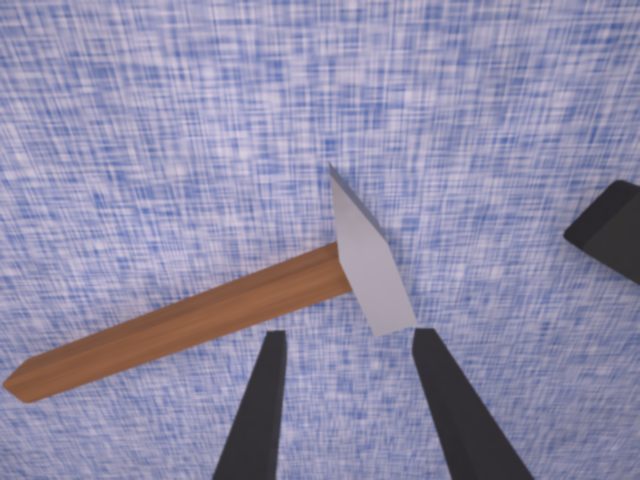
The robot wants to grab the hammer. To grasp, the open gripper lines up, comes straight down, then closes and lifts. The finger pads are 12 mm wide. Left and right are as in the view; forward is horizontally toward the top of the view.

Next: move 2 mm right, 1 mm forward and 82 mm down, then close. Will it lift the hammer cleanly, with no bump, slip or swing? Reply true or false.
false

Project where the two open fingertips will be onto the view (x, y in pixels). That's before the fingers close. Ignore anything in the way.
[302, 232] and [378, 231]
